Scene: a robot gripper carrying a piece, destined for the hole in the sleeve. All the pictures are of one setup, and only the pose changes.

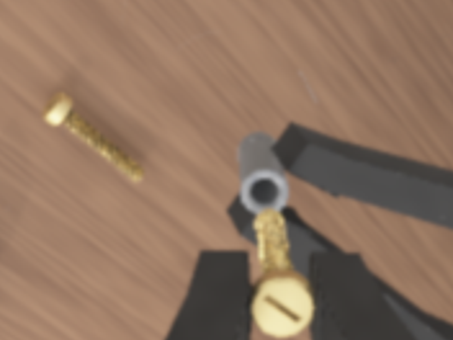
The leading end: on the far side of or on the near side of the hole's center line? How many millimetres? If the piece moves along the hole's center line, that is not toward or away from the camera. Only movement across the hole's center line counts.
0 mm

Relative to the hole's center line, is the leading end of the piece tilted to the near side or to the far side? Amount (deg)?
0 degrees
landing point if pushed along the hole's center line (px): (264, 192)

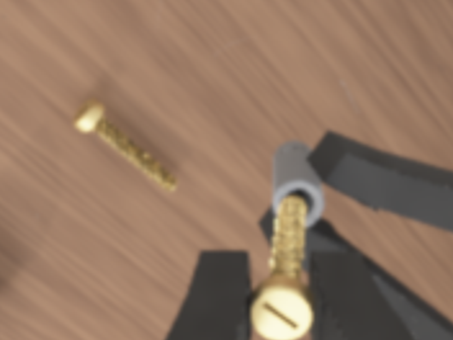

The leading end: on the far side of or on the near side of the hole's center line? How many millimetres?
near side, 2 mm

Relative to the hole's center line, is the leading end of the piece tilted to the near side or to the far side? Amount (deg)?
near side, 7 degrees
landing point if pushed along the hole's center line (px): (291, 196)

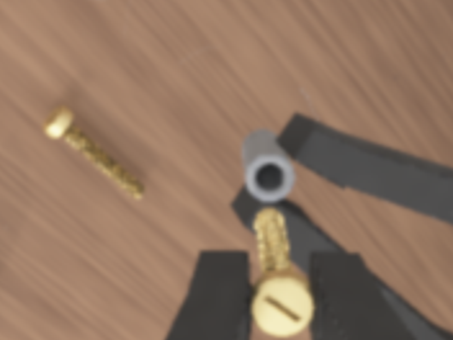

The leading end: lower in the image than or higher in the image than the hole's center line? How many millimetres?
lower, 6 mm

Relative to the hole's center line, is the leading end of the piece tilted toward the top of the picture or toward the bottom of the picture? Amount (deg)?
up, 5 degrees
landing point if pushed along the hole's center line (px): (265, 203)

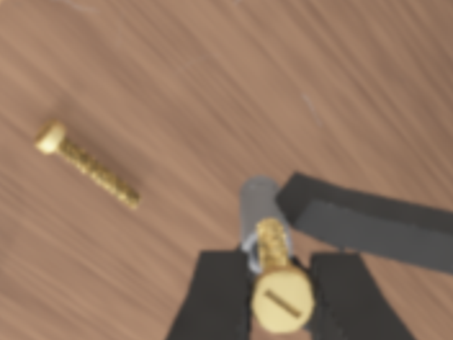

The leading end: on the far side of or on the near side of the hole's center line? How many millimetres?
near side, 7 mm

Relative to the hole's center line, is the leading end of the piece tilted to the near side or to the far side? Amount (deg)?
far side, 6 degrees
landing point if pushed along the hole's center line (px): (268, 224)

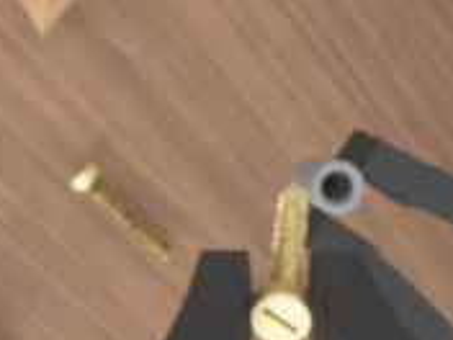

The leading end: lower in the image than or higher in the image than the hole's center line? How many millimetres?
lower, 2 mm

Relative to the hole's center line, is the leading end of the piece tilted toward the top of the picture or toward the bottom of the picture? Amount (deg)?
up, 26 degrees
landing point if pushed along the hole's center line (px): (293, 196)
